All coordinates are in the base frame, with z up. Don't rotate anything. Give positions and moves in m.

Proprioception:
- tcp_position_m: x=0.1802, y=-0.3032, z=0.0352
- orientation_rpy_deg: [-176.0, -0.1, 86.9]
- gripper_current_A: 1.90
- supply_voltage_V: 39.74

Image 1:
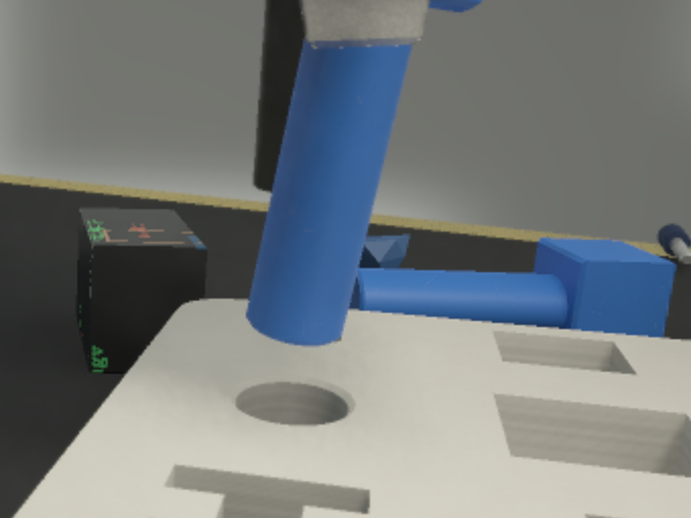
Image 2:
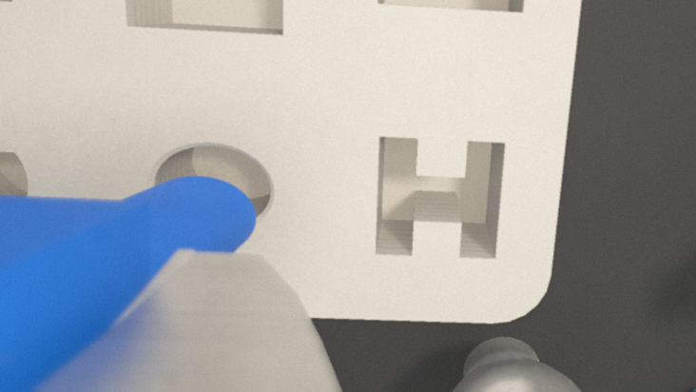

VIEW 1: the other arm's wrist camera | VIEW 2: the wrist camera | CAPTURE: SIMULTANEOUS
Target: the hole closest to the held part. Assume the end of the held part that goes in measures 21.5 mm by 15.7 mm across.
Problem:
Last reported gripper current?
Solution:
1.90 A

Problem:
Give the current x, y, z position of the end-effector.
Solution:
x=0.1802, y=-0.3032, z=0.0352

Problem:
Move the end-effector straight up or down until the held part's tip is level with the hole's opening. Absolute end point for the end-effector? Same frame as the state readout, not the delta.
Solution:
x=0.1802, y=-0.3032, z=0.0222

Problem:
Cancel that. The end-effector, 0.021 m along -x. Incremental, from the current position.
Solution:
x=-0.0210, y=0.0000, z=0.0000
